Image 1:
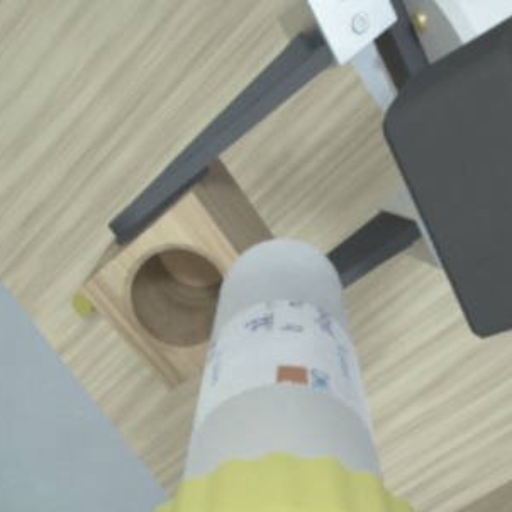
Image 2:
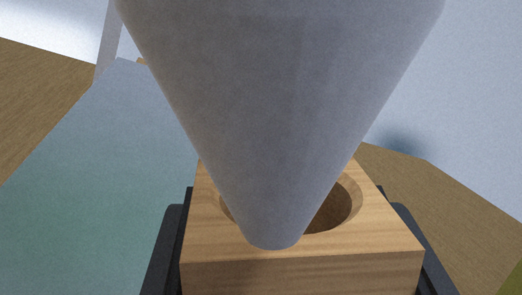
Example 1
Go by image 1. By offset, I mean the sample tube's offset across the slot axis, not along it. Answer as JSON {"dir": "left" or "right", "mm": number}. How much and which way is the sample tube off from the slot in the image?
{"dir": "right", "mm": 25.4}

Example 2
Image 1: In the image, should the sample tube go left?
Yes

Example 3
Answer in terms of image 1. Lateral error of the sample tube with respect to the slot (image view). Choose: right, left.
Right

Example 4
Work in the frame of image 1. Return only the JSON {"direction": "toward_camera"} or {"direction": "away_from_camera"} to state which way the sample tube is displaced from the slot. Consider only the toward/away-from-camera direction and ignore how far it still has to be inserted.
{"direction": "toward_camera"}

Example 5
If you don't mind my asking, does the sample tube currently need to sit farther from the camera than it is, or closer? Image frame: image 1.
farther
